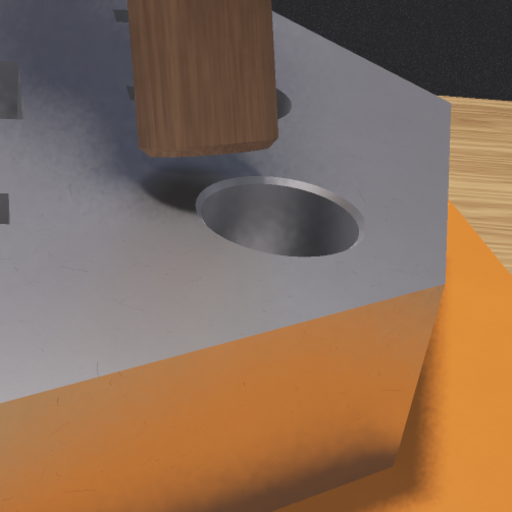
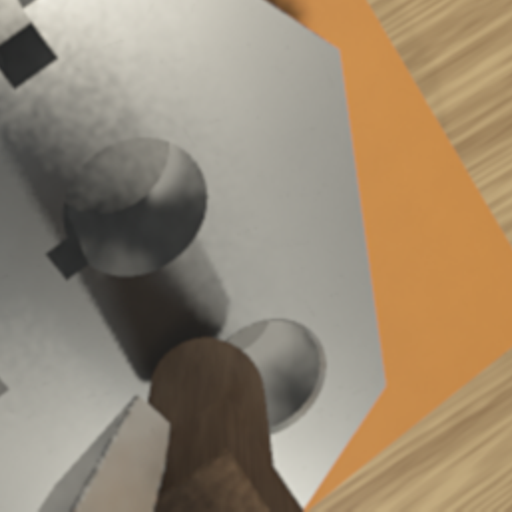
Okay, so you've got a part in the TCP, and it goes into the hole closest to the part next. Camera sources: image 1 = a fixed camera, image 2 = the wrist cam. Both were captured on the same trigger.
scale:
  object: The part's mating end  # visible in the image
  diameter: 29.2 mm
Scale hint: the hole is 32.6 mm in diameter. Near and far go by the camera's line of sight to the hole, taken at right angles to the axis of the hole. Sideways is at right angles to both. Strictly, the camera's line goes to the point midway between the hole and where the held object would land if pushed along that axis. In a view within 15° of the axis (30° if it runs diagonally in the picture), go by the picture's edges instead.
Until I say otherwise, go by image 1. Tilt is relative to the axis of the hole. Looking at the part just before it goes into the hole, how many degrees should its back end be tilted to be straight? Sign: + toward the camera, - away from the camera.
+20°
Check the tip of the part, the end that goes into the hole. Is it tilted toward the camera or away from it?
Toward the camera
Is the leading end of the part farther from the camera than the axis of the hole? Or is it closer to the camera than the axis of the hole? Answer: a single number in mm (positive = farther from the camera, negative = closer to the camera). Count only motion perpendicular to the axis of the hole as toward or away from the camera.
9.2
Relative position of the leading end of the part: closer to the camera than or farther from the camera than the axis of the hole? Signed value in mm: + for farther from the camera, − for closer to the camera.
9.2
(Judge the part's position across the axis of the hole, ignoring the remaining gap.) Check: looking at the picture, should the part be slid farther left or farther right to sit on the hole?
Farther right
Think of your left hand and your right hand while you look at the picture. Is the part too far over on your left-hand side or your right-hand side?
It's too far over on the left-hand side.
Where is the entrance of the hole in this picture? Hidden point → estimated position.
(280, 213)
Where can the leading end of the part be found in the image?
(209, 151)
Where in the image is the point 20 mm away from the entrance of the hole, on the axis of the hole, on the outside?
(297, 122)
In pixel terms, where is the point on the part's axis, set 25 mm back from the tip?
(201, 29)
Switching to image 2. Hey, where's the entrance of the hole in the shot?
(265, 378)
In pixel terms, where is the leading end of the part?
(207, 393)
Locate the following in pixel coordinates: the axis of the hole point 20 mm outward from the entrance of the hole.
(293, 425)
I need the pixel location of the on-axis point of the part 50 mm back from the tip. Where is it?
(204, 481)
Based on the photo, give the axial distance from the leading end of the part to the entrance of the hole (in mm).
7.3 mm
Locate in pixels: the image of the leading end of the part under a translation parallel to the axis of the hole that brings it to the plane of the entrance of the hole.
(198, 377)
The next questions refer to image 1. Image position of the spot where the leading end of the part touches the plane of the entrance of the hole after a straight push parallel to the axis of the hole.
(204, 183)
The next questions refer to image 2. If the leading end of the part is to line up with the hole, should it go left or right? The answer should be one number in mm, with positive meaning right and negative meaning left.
14.9
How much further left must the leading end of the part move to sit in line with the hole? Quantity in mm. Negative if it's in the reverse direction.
-14.9
